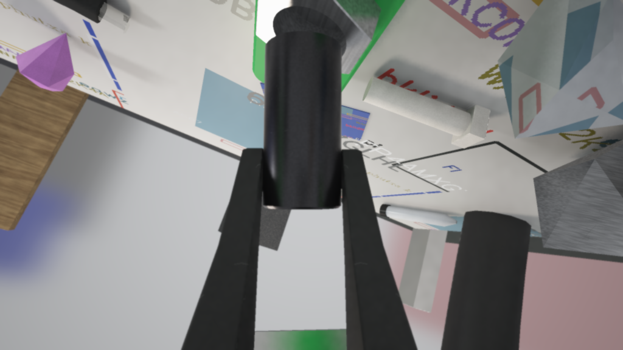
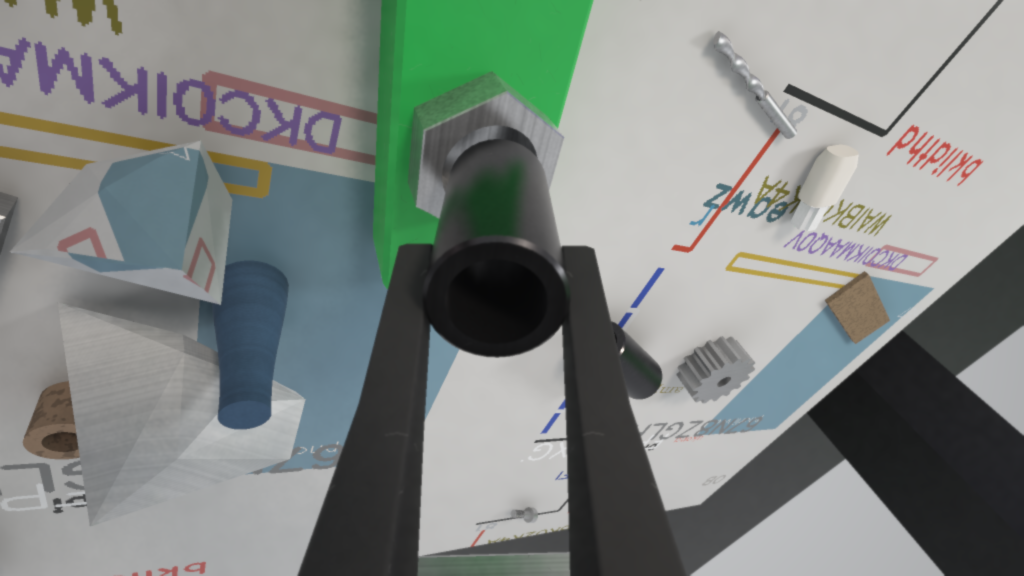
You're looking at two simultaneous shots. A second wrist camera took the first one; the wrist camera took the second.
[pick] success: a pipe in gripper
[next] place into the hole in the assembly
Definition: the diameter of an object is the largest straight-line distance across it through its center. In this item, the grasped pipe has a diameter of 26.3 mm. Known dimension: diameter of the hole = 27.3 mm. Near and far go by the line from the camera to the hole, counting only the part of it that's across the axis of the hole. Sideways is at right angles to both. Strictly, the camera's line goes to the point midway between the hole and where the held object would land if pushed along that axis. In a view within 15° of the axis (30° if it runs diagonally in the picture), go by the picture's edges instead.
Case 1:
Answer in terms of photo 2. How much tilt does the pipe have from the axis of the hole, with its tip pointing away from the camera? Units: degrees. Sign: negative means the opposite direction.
18

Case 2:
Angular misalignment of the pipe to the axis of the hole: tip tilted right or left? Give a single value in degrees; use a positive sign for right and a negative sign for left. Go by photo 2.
11
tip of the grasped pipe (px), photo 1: (303, 50)
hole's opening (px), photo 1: (309, 37)
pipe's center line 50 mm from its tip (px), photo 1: (302, 195)
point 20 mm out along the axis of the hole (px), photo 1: (291, 86)
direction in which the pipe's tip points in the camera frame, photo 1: [0.01, -1.00, 0.05]
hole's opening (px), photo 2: (490, 172)
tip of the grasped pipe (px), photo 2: (497, 188)
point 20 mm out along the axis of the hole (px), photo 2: (514, 214)
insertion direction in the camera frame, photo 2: [-0.32, -0.67, 0.67]
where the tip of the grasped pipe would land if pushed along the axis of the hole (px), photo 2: (491, 176)
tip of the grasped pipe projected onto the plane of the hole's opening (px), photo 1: (309, 35)
